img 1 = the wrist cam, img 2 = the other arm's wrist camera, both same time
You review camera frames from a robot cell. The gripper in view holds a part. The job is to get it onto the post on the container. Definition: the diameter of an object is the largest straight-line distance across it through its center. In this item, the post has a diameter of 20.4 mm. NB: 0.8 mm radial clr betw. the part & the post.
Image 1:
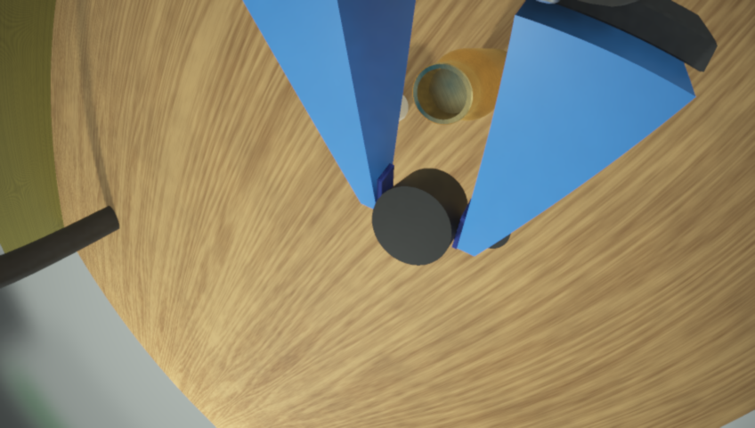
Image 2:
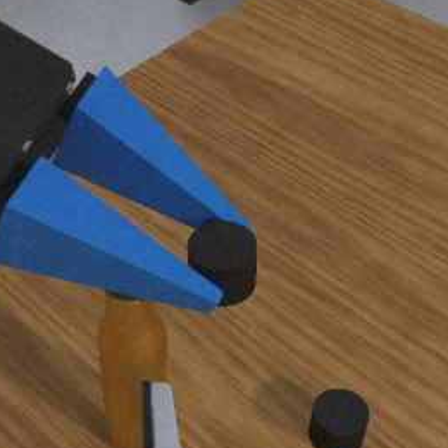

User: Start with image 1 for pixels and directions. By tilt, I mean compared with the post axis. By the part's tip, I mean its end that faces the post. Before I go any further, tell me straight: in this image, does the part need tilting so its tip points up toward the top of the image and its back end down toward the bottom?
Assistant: Yes

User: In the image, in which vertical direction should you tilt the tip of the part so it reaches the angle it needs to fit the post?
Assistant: Up

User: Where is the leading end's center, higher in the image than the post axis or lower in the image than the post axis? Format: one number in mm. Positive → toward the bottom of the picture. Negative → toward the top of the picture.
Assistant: +36.0

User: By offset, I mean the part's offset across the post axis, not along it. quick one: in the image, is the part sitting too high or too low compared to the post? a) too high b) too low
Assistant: b

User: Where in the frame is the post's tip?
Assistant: (441, 94)

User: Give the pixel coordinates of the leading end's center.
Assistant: (432, 203)

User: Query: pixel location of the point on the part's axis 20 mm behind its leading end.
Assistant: (410, 227)

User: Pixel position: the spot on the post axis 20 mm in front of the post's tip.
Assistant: (418, 103)

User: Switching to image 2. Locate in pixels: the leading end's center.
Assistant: (222, 281)

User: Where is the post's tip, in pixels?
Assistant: (129, 283)

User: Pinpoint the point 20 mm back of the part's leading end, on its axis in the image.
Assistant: (221, 245)

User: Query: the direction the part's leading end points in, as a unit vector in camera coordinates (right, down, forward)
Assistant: [0.10, 0.67, 0.74]

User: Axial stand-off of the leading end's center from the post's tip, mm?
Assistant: 5.5 mm

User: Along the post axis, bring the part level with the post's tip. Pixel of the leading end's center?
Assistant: (222, 291)

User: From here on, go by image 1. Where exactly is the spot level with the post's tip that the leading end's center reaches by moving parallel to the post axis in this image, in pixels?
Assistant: (437, 197)
